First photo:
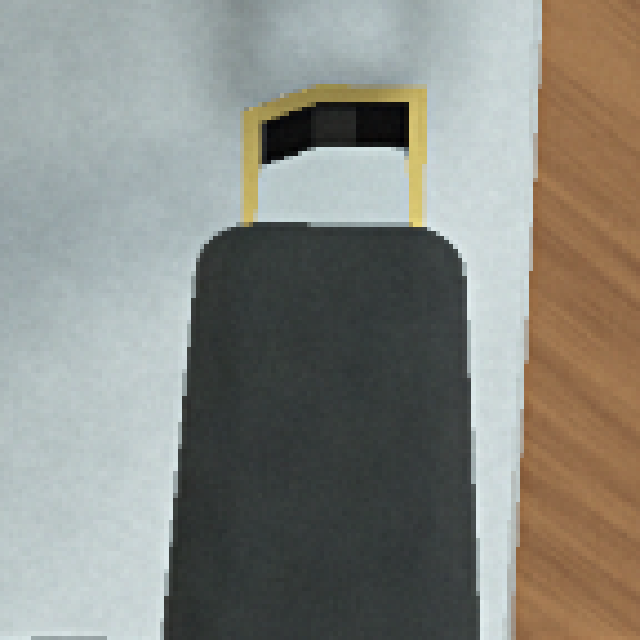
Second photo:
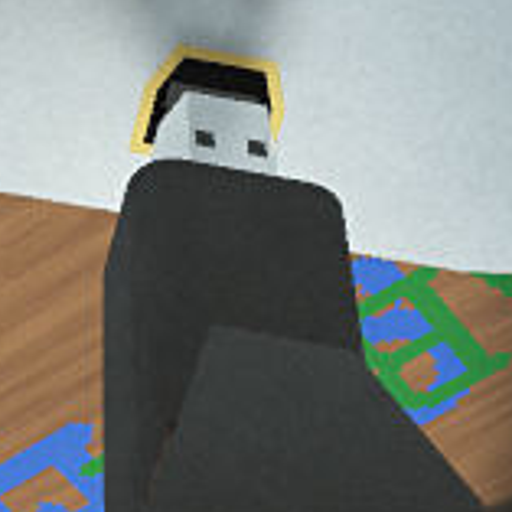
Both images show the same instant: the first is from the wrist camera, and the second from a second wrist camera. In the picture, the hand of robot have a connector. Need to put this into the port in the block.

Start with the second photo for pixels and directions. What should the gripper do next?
It's lined up and straight, so guide it straight in.
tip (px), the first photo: [332, 214]
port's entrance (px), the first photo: [333, 172]
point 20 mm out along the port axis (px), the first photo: [328, 390]
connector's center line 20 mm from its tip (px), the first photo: [327, 443]
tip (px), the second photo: [214, 141]
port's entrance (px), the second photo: [212, 109]
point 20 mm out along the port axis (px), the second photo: [226, 281]
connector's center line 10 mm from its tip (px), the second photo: [220, 226]
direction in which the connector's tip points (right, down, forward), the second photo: [-0.05, -0.61, 0.79]
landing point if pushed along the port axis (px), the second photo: [211, 108]
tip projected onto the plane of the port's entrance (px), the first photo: [333, 173]
